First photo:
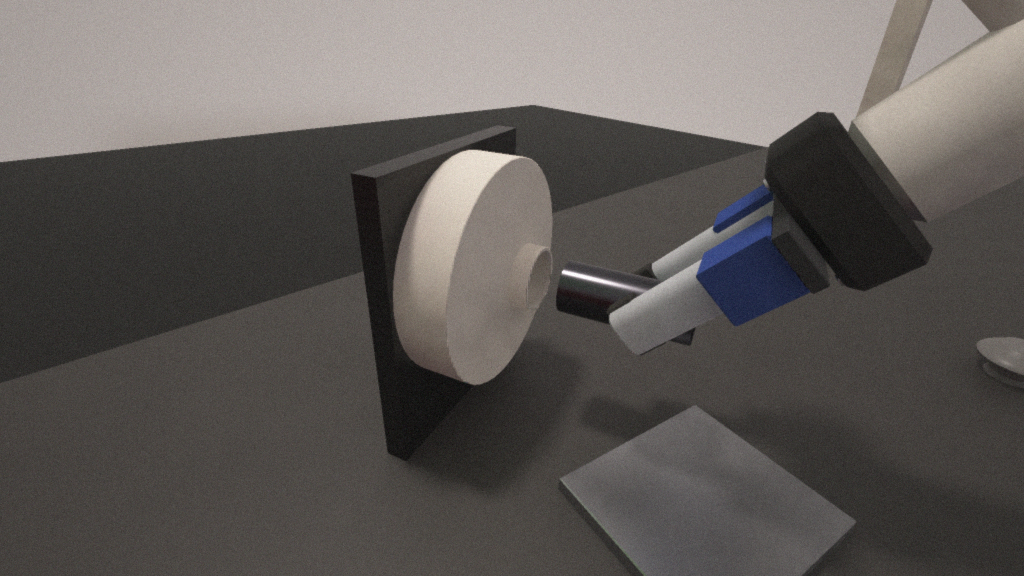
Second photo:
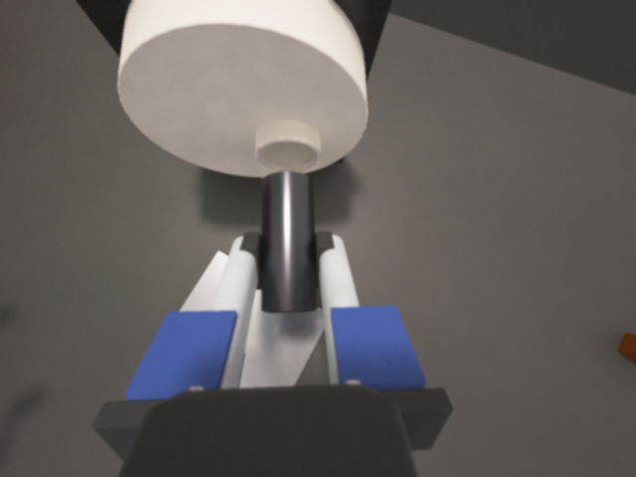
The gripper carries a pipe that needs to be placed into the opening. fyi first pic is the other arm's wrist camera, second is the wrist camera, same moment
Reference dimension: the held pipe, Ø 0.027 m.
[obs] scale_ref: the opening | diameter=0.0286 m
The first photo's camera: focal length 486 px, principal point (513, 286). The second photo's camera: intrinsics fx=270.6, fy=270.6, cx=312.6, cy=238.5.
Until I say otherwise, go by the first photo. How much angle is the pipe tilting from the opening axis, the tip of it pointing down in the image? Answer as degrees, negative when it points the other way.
0

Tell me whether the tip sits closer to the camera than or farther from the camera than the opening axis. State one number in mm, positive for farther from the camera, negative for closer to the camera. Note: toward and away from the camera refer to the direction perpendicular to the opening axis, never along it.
0
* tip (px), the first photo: (565, 285)
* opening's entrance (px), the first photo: (540, 279)
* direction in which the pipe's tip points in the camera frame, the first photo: [-0.90, -0.23, 0.37]
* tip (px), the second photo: (288, 182)
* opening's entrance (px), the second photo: (288, 157)
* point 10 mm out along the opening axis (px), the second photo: (288, 174)
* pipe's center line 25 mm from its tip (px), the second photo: (288, 228)
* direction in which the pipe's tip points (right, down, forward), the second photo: [-0.02, -0.98, 0.19]
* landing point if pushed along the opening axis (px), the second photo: (288, 157)
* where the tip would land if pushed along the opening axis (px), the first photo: (540, 279)
